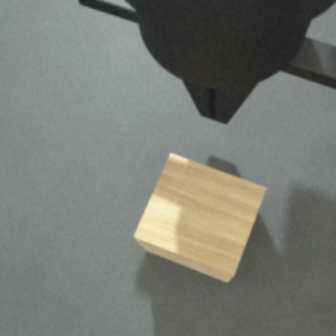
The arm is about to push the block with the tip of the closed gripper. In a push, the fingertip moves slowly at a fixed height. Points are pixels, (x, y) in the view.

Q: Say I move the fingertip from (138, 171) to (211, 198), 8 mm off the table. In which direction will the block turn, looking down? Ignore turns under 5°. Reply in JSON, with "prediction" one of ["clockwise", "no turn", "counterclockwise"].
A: {"prediction": "clockwise"}
